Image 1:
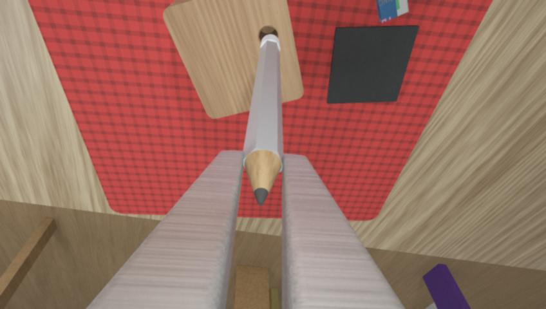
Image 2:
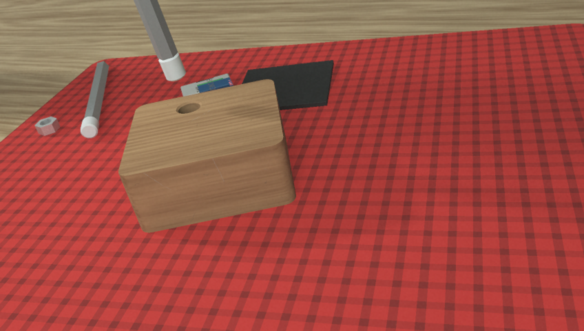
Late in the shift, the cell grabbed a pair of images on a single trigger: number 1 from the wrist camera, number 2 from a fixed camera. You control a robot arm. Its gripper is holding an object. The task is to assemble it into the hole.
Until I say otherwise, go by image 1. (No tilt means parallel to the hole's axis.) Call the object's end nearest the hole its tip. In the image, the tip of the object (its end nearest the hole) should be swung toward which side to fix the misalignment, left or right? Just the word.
left

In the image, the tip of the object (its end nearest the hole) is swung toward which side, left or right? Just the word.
right

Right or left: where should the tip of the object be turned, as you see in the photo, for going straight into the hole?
left

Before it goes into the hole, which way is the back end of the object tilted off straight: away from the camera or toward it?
The back end is tilted 4° toward the camera.

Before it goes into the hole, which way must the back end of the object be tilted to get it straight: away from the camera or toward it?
The back end must be tilted 4° away from the camera.

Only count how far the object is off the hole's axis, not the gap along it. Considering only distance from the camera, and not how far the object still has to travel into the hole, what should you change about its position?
Move it farther from the camera

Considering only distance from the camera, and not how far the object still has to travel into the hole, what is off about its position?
It is too close to the camera

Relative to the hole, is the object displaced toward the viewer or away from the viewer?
Toward the viewer
